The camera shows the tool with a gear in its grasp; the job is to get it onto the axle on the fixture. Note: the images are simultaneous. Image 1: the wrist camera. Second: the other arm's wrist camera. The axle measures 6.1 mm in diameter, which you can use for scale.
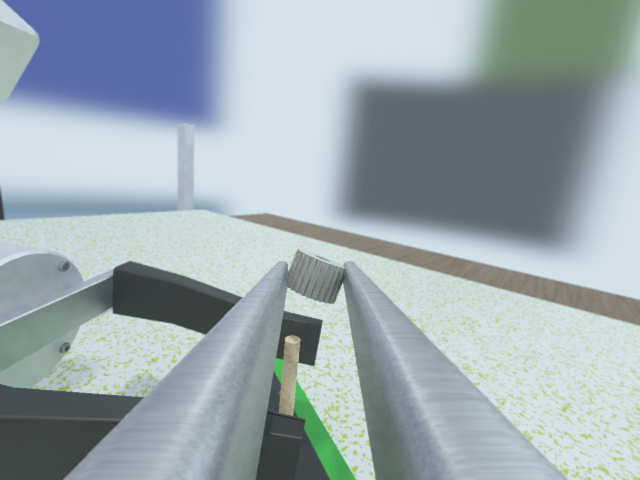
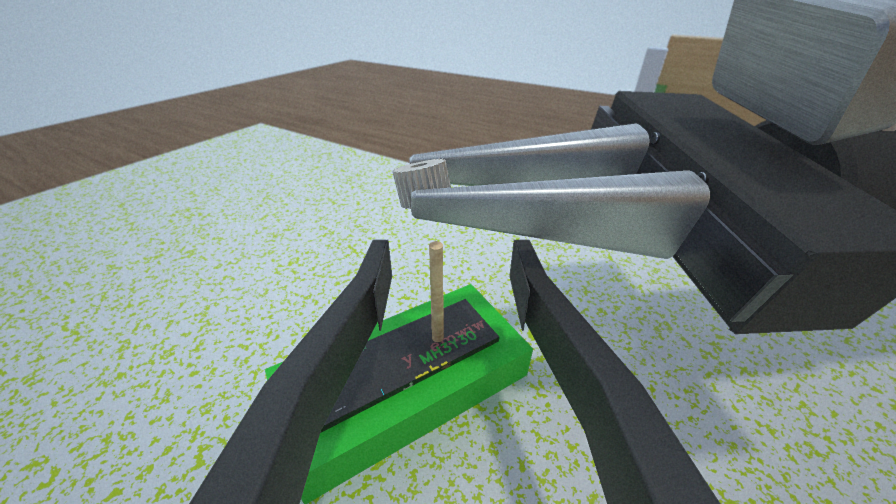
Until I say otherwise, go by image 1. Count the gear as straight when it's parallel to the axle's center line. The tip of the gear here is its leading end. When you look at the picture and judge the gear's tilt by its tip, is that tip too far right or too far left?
The tip is too far left.

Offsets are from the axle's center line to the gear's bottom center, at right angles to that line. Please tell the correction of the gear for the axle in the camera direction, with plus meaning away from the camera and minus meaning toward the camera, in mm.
-3.1 mm

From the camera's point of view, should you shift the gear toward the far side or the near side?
The near side

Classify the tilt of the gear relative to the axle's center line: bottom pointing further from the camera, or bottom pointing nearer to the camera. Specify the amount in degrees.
nearer, 10°

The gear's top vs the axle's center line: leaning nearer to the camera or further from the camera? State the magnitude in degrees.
further, 10°

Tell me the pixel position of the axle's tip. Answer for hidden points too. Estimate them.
(292, 339)

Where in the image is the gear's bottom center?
(309, 292)

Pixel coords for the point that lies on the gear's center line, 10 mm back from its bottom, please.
(318, 268)

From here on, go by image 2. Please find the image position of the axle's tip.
(435, 245)

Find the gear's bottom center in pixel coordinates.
(426, 200)

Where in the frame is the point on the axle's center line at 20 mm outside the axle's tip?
(435, 204)

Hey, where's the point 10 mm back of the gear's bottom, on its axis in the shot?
(421, 176)

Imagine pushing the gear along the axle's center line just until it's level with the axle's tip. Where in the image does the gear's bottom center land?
(428, 239)

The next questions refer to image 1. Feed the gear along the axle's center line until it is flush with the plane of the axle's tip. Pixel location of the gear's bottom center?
(305, 336)
